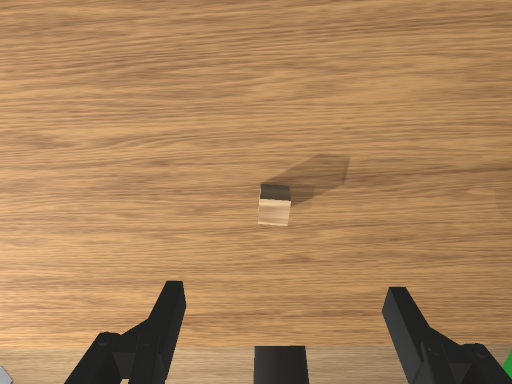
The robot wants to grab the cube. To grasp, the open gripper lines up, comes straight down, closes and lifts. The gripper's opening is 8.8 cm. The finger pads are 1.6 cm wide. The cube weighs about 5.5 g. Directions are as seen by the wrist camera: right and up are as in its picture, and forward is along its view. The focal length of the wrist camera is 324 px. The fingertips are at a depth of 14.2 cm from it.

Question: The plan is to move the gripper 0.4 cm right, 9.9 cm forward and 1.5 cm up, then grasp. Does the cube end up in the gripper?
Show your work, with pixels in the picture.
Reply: Open fingertips: (219, 232) and (337, 235)
Their height above the table: 1.3 cm
Way in: clear.
Between the pads: nothing. They close 0.5 cm to the side of it.
Answer: No.

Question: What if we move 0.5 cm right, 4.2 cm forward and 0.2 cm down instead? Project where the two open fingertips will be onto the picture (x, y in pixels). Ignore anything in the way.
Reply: (209, 274) and (363, 278)

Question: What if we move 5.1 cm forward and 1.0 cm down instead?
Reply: (203, 284) and (350, 288)

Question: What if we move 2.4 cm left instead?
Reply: (130, 294) and (330, 299)

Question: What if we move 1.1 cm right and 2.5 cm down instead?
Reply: (208, 350) and (409, 356)

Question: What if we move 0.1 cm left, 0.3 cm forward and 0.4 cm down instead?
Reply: (183, 301) and (378, 306)

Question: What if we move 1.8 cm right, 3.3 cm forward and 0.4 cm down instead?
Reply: (230, 282) and (393, 286)
